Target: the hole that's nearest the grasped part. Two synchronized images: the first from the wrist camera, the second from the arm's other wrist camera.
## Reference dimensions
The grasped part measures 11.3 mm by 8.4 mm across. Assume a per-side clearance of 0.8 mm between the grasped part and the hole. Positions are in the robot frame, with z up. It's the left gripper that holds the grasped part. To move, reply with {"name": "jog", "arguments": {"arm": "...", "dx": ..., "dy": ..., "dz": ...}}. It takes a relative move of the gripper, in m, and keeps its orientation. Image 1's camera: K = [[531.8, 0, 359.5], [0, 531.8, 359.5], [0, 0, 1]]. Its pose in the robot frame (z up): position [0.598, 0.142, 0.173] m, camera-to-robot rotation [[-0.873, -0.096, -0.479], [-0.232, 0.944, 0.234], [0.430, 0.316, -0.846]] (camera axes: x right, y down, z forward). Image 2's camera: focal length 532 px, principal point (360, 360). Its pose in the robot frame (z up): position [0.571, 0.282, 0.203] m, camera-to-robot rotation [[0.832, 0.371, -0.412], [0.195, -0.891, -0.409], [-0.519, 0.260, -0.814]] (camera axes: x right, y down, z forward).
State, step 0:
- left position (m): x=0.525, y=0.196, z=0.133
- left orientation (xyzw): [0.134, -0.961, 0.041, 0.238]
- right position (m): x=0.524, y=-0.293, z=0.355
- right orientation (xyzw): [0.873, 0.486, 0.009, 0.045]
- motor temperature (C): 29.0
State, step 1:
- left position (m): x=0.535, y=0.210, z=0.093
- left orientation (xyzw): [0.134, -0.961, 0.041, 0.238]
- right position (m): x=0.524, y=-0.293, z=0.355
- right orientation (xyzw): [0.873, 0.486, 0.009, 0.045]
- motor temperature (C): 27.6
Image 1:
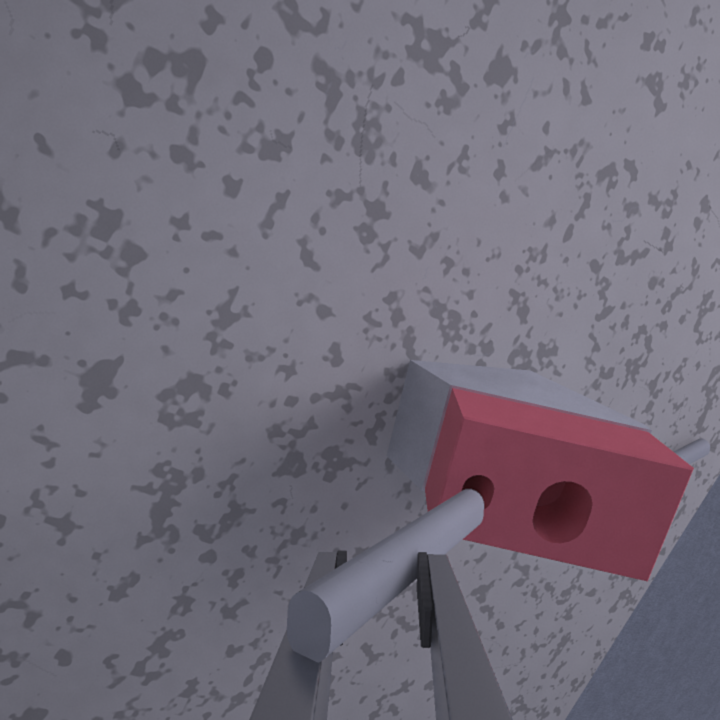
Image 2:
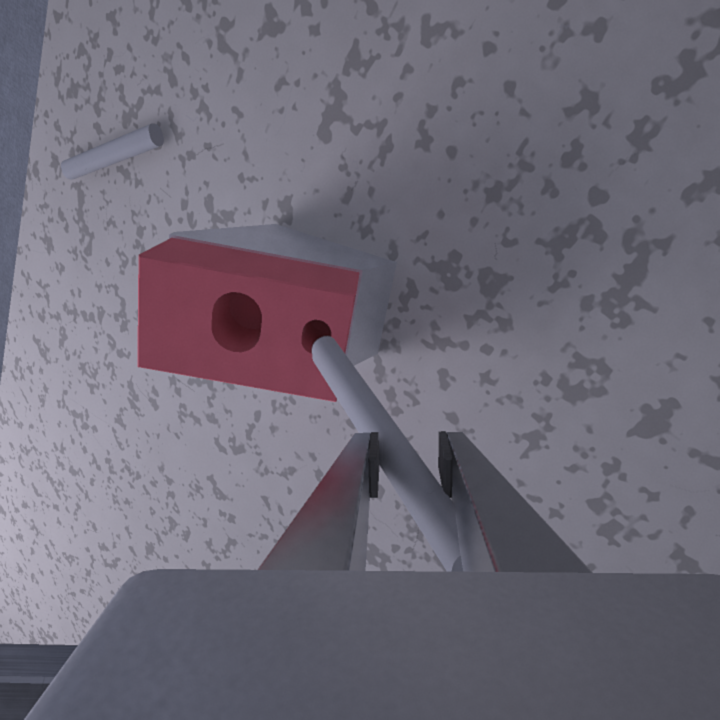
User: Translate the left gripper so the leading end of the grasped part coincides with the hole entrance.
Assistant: {"name": "jog", "arguments": {"arm": "left", "dx": -0.009, "dy": 0.000, "dz": -0.007}}
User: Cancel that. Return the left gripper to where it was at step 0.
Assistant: {"name": "jog", "arguments": {"arm": "left", "dx": -0.010, "dy": -0.014, "dz": 0.040}}
